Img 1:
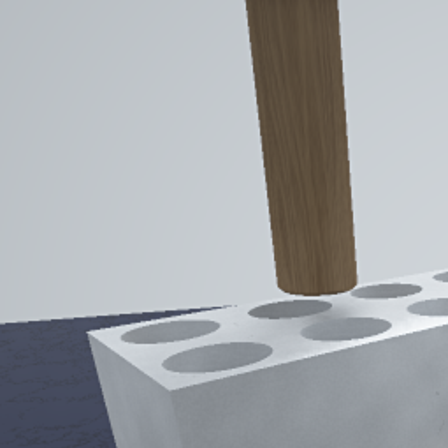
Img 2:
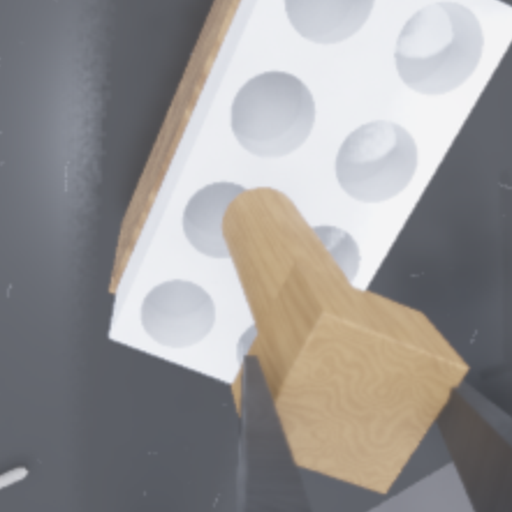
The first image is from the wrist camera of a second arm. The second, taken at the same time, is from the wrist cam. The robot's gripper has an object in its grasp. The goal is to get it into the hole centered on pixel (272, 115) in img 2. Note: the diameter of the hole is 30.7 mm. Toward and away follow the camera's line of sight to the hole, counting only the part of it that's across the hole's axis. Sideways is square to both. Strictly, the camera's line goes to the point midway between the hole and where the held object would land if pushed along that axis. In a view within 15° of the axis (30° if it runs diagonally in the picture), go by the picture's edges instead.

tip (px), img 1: (318, 287)
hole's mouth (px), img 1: (386, 290)
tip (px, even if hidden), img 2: (260, 223)
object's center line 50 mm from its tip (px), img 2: (285, 273)
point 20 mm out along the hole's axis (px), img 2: (280, 126)
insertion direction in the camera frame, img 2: [-0.01, -0.44, 0.90]
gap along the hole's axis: 8.8 mm
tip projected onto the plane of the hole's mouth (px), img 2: (257, 216)
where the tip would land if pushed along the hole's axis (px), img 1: (321, 310)
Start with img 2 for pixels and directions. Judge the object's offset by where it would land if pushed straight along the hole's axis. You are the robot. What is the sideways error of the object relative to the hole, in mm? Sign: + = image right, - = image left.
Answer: -20.5 mm
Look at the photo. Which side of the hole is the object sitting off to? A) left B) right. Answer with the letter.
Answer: A
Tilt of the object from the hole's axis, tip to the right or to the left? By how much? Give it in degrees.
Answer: left, 3 degrees
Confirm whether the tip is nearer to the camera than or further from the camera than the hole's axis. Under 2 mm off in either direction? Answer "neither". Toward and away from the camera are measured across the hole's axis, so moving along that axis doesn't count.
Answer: further
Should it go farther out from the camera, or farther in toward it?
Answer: Farther in toward the camera, 31.7 mm.
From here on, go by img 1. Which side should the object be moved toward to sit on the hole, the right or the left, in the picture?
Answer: right
